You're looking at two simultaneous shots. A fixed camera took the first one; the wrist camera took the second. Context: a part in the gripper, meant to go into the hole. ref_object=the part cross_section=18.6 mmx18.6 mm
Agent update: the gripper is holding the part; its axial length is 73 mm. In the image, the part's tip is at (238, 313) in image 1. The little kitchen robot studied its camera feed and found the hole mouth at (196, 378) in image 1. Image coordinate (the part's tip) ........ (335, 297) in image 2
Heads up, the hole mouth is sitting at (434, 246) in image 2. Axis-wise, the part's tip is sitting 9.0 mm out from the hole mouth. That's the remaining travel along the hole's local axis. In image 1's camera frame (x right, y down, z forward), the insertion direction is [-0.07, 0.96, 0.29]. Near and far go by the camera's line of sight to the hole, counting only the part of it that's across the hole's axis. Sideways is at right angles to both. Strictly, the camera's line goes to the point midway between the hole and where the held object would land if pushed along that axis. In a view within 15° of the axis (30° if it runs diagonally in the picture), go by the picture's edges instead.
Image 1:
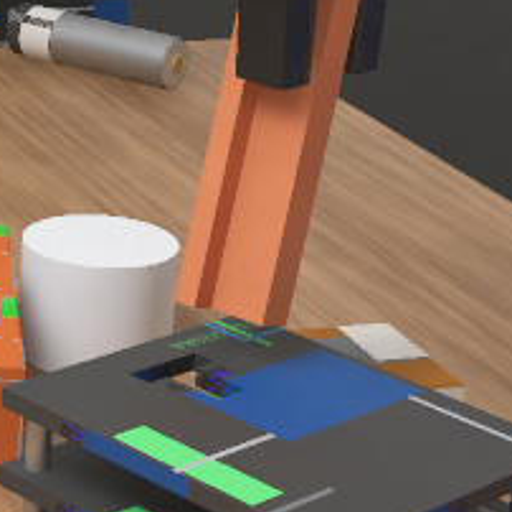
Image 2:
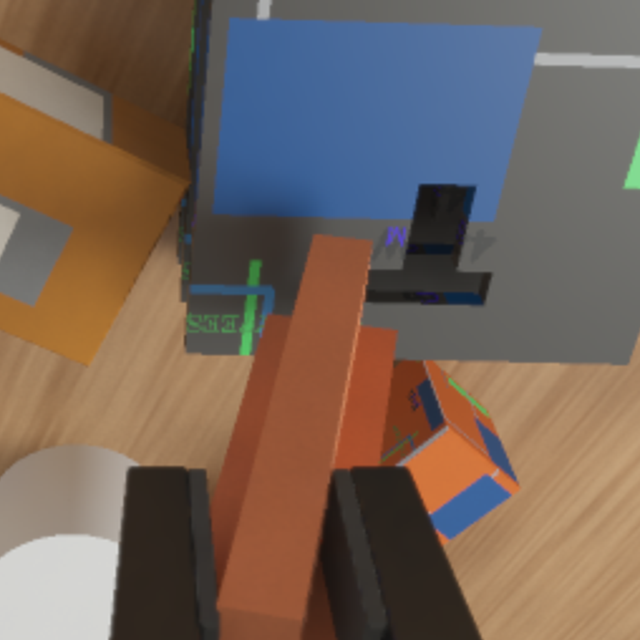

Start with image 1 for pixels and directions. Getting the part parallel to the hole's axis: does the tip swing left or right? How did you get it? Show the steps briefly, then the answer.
Tip at (238, 313)
30 mm back along its center line: (270, 167)
If it were straight, that would be at (251, 171)
The difference has a component of 19.3 px right
At about 5.05 px/mm, that's 19.3 / 5.05 = 3.8 mm
Its back end leans asin(3.8 / 30) = 7° that way, so its tip points left
Answer: right
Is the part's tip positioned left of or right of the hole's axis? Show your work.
Tip at (238, 313), hole at (196, 378)
Gap along the axis ≈ 9.0 mm
Pushed straight in, it lands at (234, 355)
Its miss has a component of 35.6 px right
Scale that way ≈ 5.03 px/mm
Offset = 35.6 / 5.03 = 7.1 mm
Answer: right
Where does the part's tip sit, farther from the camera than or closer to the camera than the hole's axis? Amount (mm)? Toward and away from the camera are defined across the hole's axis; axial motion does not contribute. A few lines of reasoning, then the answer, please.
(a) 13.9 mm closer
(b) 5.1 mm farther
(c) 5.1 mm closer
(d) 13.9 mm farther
Image 1: tip at (238, 313), hole at (196, 378)
Image 2: tip at (335, 297), hole at (434, 246)
Let g be the gap along the axis, d the offset away from image 1's camera, and s the offset to the right in image 1
s ≈ 7.1 mm
In image 1 it looks 13.6 mm out along the axis: 0.92 g + 0.38 d = 13.6
In image 2 it looks -14.9 mm across the axis (right is positive): -0.99 d - 0.16 s = -14.9
Solving: g = 9.0 mm, d = 13.9 mm
Answer: d
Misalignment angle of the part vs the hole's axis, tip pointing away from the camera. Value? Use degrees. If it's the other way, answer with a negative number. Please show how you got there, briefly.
If it were straight, the part would be seen about 69° from end-on
It's seen about 81° from end-on
Its back end leans 81 - 69 = 12° farther from the camera, so its tip points closer to the camera
Answer: -12
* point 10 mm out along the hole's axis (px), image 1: (200, 330)
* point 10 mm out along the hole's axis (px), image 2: (449, 279)
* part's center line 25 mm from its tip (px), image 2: (313, 398)
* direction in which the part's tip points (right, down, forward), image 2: [0.24, -0.65, 0.72]
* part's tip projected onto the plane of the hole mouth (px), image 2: (326, 267)
